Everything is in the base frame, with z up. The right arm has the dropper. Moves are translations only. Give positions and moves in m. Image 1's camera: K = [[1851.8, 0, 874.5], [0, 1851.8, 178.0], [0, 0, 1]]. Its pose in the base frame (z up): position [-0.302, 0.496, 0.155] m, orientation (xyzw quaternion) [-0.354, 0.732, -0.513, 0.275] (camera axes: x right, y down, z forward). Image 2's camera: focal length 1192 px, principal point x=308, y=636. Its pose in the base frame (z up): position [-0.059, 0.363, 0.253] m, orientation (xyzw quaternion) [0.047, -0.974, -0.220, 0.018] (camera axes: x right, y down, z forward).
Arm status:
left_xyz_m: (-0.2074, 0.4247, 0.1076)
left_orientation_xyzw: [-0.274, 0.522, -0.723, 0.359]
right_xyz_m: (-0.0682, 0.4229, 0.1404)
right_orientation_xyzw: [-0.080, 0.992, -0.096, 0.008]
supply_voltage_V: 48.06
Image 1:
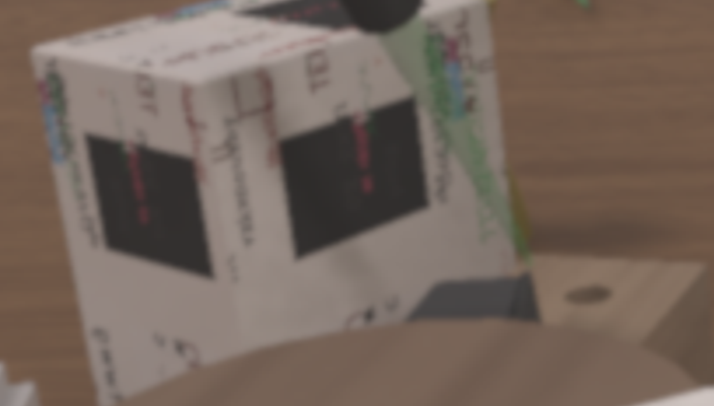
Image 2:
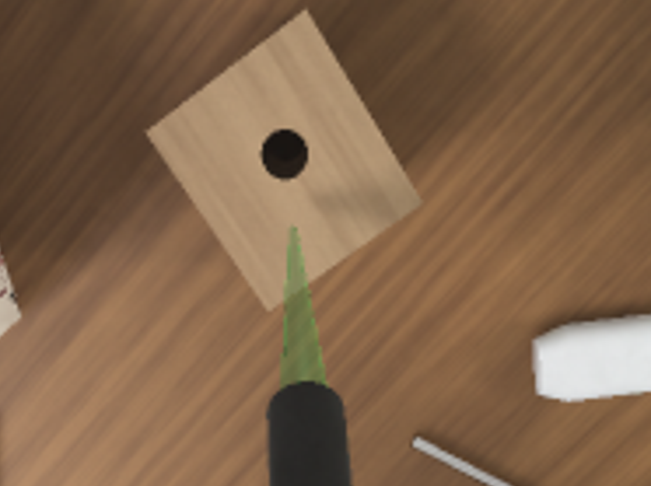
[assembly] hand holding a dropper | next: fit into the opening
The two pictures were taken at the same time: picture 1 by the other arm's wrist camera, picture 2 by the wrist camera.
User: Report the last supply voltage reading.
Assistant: 48.06 V
